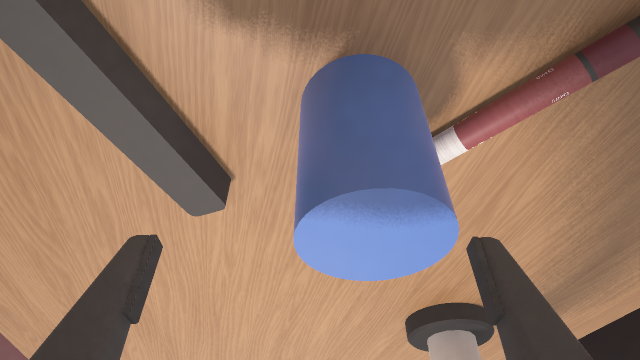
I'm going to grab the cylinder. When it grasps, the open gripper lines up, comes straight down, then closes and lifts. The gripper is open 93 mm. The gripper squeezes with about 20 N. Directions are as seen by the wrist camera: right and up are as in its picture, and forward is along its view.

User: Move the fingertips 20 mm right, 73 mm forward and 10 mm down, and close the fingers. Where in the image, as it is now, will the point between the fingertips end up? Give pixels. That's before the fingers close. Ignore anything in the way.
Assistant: [357, 238]

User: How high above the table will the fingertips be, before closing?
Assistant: 62 mm

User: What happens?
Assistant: It slips out as the fingers close.

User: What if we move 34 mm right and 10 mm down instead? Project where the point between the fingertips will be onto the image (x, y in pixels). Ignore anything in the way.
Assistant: [428, 275]

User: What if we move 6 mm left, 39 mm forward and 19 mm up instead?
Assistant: [302, 178]
